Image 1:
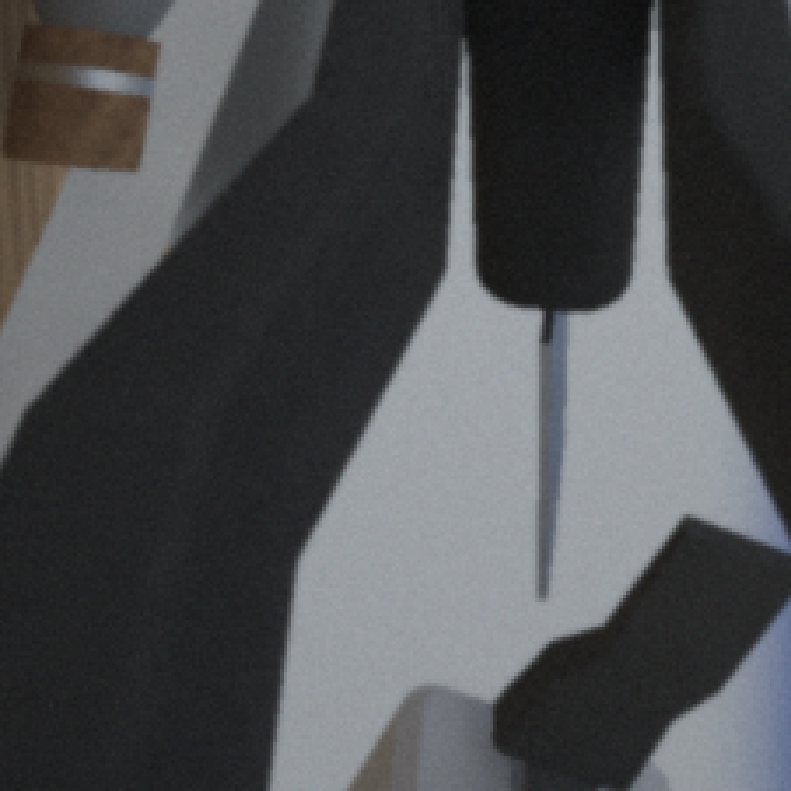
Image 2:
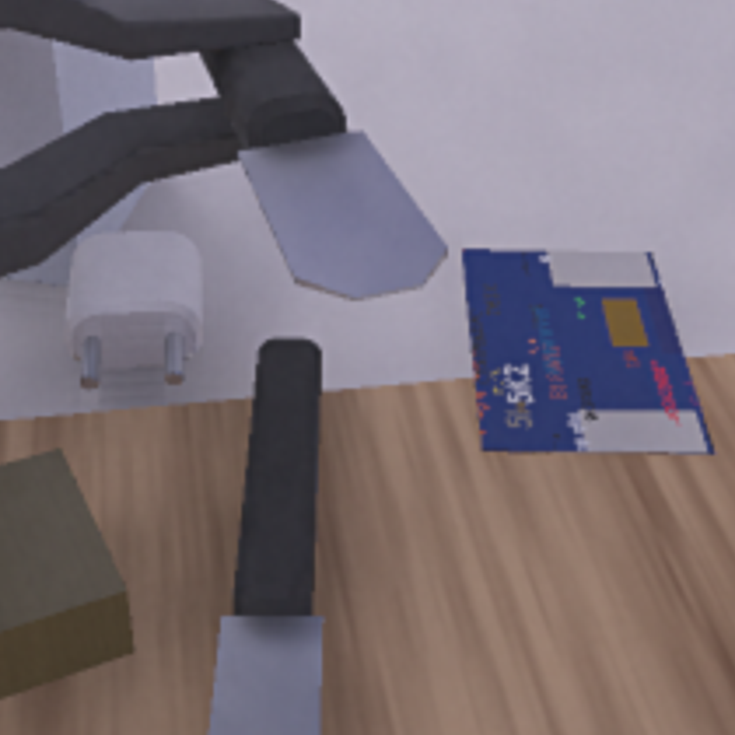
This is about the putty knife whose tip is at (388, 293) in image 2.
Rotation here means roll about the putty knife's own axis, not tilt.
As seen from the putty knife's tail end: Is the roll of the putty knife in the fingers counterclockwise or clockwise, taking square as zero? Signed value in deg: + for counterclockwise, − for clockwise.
-5
